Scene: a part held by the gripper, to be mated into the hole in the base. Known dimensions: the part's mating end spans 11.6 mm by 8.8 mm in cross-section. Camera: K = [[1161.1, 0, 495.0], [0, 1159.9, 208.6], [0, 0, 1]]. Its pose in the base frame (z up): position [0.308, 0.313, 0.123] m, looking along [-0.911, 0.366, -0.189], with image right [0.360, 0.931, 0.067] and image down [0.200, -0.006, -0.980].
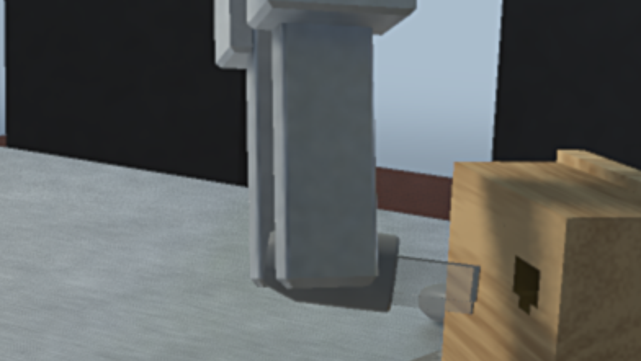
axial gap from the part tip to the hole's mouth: 10.6 mm
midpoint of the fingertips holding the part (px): [310, 286]
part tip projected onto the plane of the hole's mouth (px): [528, 282]
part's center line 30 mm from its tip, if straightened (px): [313, 289]
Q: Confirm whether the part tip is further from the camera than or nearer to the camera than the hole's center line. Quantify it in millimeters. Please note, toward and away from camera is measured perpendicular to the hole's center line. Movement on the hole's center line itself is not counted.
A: nearer, 1.0 mm
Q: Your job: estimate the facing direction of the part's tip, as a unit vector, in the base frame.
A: [0.26, 0.96, -0.09]
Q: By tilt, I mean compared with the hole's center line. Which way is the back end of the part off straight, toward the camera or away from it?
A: Away from the camera, by 13.5°.
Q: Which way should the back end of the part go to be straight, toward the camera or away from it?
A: Toward the camera, by 13.5°.
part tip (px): [475, 284]
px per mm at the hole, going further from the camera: 2.1
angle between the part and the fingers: 81.3°
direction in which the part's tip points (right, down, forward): [0.98, 0.13, 0.13]
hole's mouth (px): [526, 281]
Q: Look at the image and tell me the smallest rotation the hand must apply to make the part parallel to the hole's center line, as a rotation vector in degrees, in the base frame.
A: [5, 0, 15]
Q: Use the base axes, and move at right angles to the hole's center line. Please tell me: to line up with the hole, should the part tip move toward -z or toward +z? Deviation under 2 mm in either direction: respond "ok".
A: ok
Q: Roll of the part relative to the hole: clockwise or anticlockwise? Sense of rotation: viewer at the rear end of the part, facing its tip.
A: anticlockwise
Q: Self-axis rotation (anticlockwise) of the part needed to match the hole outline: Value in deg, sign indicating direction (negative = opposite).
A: -14.9
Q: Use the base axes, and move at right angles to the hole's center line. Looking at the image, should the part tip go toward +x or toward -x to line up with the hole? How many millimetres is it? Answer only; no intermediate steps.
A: -x, 1.1 mm
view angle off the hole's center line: 67.1°
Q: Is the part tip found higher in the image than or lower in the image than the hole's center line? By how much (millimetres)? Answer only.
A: lower, 0.3 mm
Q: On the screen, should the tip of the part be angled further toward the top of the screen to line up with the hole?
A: Yes
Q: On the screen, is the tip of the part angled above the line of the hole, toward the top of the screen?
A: No
